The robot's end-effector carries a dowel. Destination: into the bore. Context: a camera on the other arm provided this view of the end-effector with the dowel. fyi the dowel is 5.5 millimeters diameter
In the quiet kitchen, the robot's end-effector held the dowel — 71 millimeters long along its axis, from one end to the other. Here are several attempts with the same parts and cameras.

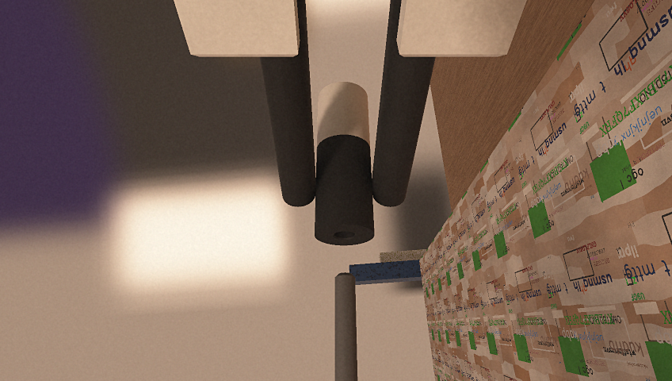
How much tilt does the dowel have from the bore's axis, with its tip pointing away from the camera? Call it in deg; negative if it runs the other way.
0
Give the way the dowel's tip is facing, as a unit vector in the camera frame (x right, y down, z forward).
[0.00, -0.89, 0.46]

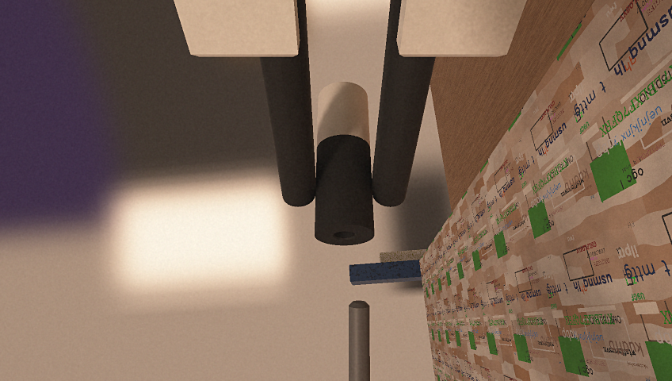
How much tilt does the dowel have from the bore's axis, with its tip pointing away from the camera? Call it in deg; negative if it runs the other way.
-24
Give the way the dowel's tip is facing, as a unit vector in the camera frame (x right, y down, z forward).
[0.00, -1.00, 0.06]

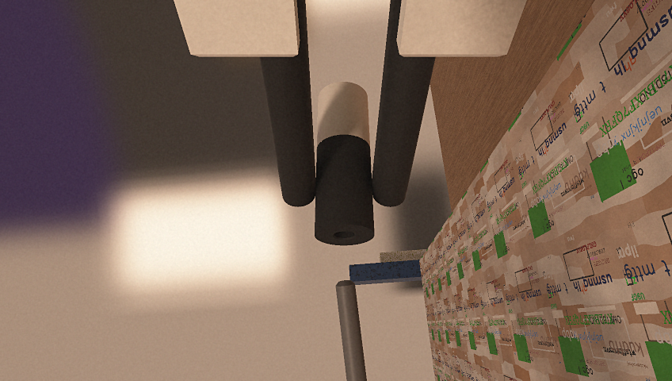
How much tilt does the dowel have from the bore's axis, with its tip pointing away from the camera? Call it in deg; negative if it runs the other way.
-21
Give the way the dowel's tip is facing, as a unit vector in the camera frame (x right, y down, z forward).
[-0.12, -0.99, 0.11]
